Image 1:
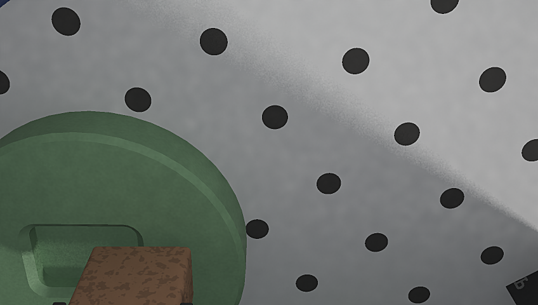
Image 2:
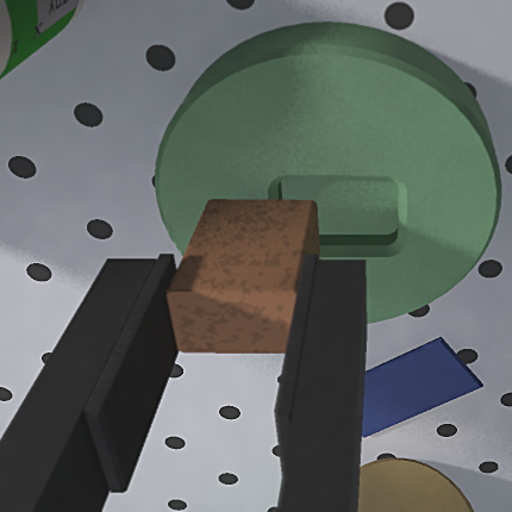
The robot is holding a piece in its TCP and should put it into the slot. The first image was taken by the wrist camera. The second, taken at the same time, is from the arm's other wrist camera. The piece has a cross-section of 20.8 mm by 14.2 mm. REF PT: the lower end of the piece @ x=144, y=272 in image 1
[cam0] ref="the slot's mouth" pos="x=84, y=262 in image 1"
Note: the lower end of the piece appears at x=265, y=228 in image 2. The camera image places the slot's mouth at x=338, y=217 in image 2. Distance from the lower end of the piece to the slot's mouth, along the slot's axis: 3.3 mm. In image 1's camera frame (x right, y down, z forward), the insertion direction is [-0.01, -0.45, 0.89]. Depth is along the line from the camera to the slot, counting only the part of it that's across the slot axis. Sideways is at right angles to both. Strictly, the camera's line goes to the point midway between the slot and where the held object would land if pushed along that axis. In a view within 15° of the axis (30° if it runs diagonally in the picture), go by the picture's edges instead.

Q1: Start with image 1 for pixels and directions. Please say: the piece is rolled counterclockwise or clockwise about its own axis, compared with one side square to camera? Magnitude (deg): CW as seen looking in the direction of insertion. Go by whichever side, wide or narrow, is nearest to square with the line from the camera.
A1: 17° counterclockwise
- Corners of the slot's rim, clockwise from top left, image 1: x=24, y=230, x=134, y=231, x=141, y=292, x=37, y=292
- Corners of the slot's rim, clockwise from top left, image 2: x=275, y=182, x=398, y=182, x=397, y=251, x=281, y=250
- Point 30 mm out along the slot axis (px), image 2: x=322, y=342
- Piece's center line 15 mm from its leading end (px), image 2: x=248, y=285
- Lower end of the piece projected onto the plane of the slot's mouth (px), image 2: x=268, y=217
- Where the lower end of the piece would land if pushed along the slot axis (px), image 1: x=147, y=262
